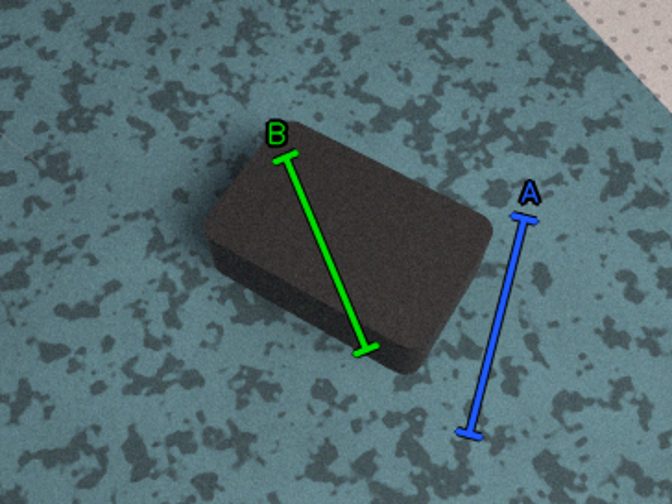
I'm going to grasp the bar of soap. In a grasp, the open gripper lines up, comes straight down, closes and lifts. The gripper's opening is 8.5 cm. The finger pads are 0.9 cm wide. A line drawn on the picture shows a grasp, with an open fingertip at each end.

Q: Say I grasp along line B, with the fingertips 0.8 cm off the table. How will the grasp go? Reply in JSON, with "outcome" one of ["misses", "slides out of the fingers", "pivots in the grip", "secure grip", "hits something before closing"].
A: {"outcome": "hits something before closing"}
